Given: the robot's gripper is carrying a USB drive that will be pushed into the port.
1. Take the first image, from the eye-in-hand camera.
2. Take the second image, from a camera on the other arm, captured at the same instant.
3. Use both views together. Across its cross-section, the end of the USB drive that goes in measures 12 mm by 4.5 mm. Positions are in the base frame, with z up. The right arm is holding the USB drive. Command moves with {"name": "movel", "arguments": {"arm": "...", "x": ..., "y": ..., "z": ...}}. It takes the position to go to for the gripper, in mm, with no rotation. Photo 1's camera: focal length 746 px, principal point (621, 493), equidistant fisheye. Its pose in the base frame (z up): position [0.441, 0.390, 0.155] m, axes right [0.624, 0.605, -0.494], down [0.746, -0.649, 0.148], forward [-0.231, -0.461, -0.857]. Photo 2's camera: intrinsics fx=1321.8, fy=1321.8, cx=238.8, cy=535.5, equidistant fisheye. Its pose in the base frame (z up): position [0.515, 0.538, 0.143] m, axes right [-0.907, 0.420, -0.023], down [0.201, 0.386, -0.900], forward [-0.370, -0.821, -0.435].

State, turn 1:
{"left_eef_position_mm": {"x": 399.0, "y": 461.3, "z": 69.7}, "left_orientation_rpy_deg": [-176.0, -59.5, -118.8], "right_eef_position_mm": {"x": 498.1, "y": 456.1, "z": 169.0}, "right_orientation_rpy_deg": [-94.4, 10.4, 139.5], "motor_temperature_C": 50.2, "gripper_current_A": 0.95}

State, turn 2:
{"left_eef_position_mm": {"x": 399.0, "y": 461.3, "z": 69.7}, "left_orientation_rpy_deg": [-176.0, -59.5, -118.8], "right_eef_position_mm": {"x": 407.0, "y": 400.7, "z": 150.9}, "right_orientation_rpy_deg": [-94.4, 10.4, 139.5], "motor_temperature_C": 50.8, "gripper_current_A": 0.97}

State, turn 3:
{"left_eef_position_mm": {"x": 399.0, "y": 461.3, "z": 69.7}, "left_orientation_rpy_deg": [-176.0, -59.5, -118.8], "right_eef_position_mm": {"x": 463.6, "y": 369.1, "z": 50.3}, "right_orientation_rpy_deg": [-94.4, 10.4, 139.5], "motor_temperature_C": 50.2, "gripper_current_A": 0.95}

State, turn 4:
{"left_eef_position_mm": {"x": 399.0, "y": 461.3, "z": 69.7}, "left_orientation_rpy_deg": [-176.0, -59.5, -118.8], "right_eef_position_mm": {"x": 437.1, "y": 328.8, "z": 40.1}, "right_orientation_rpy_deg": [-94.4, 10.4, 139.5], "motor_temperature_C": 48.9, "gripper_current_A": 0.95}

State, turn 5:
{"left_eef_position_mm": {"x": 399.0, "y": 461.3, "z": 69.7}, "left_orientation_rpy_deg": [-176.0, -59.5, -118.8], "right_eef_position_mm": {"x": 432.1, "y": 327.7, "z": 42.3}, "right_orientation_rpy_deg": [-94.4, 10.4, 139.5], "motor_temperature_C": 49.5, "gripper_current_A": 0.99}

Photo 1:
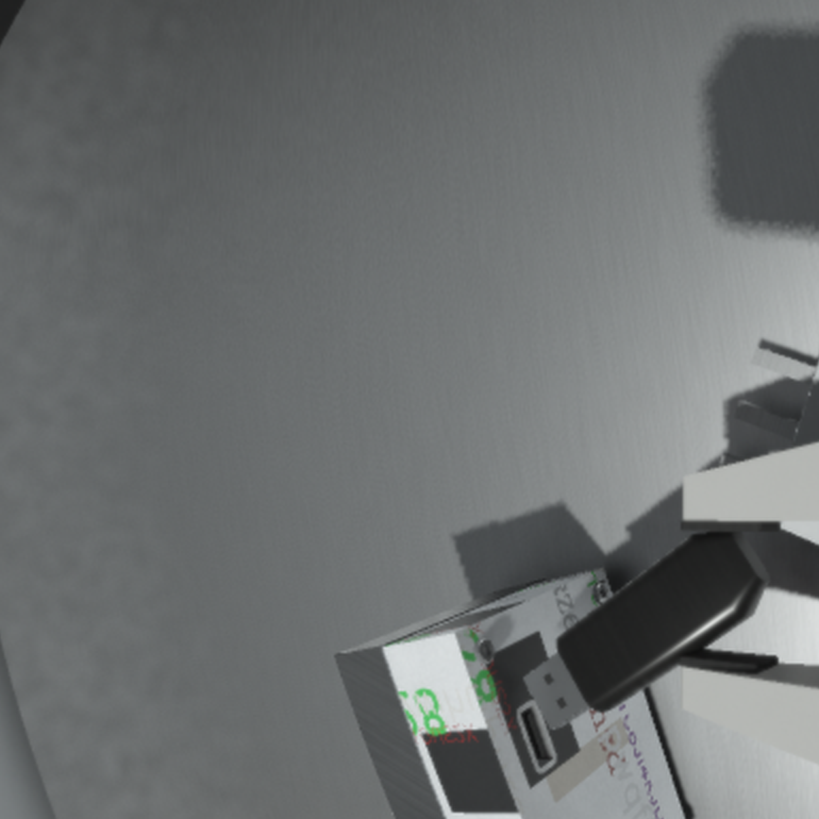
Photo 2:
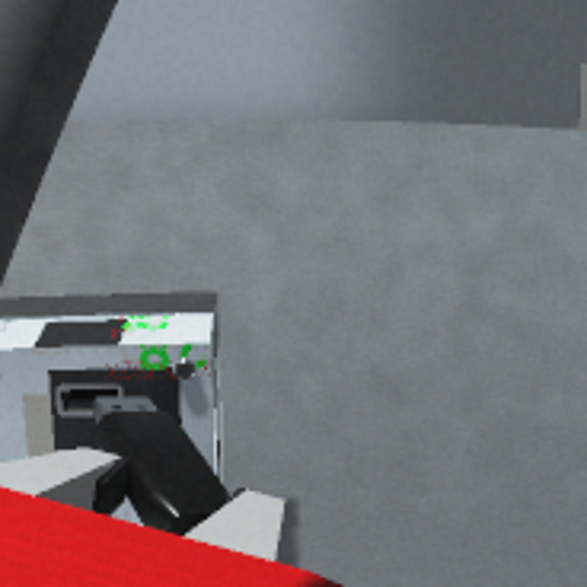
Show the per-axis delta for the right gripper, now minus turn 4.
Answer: {"x": -5.0, "y": -1.1, "z": 2.2}
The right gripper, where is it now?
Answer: {"x": 432.1, "y": 327.7, "z": 42.3}
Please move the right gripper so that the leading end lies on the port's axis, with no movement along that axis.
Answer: {"name": "movel", "arguments": {"arm": "right", "x": 438.6, "y": 324.6, "z": 42.1}}
